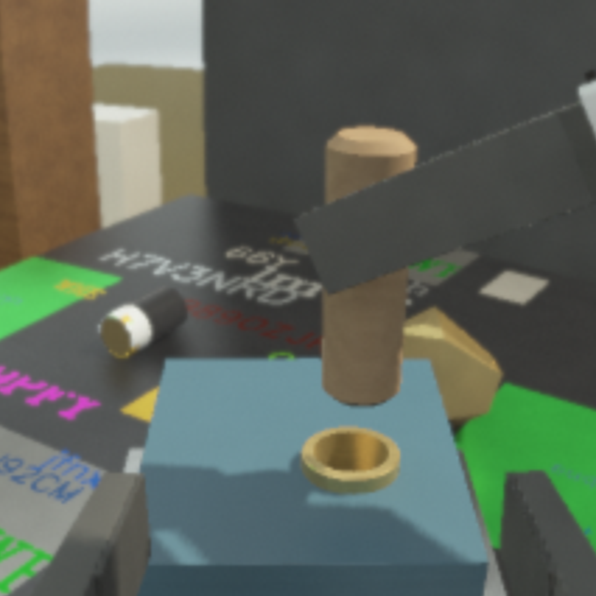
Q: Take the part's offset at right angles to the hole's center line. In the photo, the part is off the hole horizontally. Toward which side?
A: The right side
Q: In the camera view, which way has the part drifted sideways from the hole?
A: To the right
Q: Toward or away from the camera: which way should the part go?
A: Away from the camera
